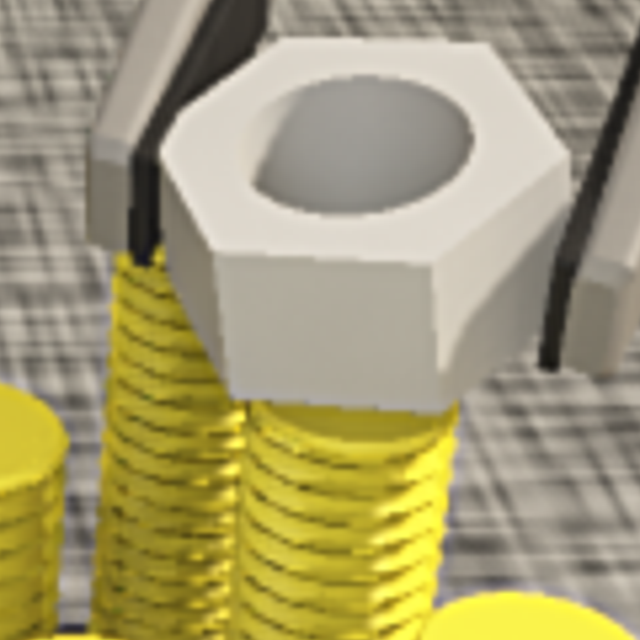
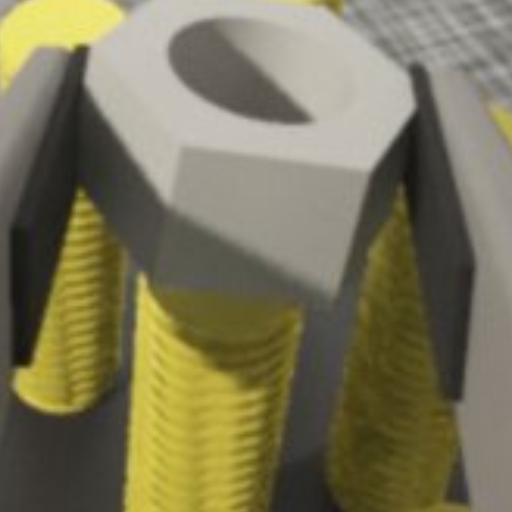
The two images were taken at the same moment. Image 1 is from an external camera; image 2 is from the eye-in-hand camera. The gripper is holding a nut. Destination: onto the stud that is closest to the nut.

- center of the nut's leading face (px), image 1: (366, 292)
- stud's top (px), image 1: (352, 392)
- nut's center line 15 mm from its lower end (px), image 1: (355, 161)
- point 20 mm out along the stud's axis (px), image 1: (374, 201)
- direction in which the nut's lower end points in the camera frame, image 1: [0.19, 0.78, 0.60]
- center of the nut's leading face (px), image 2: (230, 196)
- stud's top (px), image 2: (225, 259)
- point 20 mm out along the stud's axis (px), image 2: (239, 139)
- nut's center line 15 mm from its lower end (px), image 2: (257, 82)
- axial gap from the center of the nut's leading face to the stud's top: 10.7 mm
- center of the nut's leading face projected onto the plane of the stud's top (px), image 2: (223, 258)
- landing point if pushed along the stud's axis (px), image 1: (354, 393)

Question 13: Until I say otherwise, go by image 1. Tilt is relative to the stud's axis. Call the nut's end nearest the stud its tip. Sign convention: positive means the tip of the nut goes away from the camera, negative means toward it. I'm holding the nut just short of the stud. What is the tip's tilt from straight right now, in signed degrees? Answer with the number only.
12

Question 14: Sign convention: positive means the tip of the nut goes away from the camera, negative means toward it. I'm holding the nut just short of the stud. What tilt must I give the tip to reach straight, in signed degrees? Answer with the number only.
-12

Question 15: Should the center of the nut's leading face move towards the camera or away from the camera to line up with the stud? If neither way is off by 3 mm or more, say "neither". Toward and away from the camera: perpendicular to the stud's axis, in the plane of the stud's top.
neither

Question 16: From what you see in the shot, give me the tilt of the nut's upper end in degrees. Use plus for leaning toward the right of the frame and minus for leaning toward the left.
-9°

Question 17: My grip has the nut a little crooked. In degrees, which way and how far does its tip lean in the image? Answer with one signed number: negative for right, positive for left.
-9°

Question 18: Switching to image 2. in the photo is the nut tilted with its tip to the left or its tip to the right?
left

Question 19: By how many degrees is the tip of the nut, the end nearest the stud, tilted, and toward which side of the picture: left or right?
5° to the left
